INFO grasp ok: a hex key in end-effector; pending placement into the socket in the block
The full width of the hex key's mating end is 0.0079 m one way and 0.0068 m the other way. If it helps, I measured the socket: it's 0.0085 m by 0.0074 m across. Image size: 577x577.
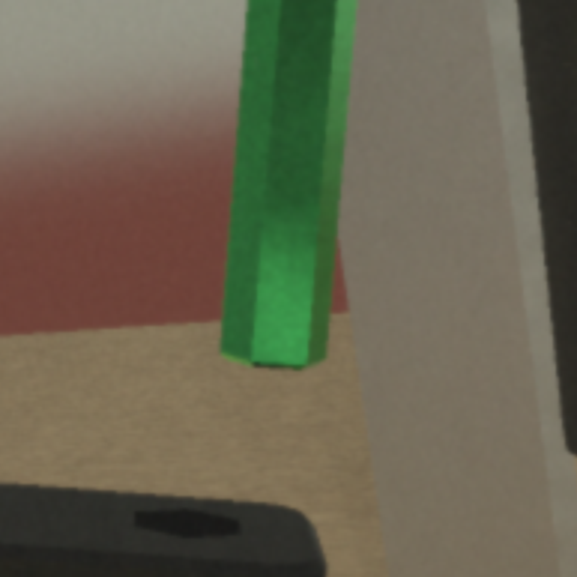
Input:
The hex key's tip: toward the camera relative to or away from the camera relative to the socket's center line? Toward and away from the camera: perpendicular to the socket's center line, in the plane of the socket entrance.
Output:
Away
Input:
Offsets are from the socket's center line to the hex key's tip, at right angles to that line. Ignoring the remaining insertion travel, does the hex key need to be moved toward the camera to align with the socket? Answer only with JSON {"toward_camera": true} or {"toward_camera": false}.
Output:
{"toward_camera": true}
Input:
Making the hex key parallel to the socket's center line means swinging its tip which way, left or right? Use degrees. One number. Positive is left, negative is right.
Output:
0.6
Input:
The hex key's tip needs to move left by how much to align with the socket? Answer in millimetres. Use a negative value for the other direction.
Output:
5.0
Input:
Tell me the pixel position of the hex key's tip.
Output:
x=272, y=362
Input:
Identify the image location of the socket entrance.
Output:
x=187, y=523
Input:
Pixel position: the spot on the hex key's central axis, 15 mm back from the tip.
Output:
x=289, y=156
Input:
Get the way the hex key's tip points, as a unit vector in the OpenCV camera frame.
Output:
[-0.08, 0.99, 0.13]
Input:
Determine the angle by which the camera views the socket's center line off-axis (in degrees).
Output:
76.2
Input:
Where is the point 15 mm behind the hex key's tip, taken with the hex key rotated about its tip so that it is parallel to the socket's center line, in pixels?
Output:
x=291, y=156
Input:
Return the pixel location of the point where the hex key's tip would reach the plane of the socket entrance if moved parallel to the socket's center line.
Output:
x=259, y=501
